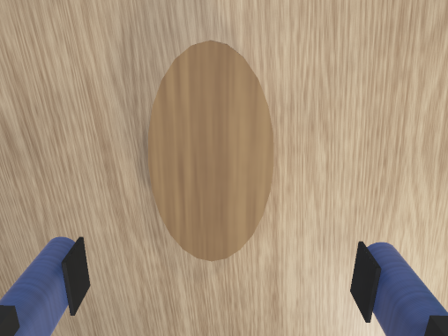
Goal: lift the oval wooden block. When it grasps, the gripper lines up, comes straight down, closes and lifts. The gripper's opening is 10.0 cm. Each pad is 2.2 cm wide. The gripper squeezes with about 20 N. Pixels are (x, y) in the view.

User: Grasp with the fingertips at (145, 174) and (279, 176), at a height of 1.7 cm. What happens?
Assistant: It's held firmly, and lifts cleanly.
